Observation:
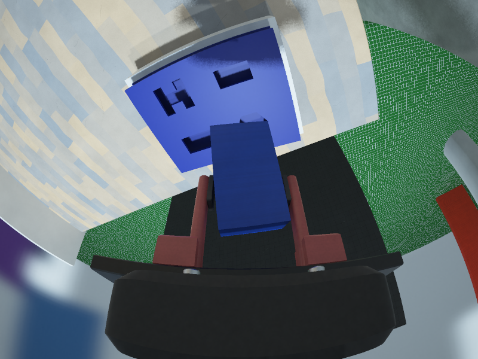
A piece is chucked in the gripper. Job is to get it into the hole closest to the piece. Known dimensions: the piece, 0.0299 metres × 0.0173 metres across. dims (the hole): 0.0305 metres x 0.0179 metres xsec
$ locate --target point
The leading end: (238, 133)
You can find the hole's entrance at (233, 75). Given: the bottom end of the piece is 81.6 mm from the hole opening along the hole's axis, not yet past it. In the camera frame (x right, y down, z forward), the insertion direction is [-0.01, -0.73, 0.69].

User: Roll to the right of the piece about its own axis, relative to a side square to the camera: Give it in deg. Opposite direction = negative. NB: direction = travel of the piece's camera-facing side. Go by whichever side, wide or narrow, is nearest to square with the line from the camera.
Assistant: 7
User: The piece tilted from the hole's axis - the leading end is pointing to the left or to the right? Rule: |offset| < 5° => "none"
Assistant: Left
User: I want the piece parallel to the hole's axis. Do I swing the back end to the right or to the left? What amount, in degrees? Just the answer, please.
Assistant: Left, 7°
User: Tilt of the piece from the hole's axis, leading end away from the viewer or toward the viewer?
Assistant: Toward
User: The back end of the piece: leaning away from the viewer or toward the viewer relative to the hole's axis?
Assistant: Away
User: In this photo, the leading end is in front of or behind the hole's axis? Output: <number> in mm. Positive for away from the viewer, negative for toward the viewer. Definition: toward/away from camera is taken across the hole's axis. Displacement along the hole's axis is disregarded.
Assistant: 6
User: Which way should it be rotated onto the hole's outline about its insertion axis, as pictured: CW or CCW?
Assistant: CCW
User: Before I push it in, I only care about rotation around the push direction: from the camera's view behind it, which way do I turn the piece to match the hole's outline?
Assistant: Counterclockwise
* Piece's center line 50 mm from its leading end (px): (252, 224)
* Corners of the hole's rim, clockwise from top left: (212, 72), (246, 60), (253, 78), (220, 89)
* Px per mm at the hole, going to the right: 1.2
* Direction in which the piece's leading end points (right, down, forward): [-0.13, -0.90, 0.41]
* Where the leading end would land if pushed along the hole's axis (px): (238, 81)
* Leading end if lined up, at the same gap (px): (230, 123)
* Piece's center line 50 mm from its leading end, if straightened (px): (239, 209)
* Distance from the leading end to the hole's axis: 8 mm
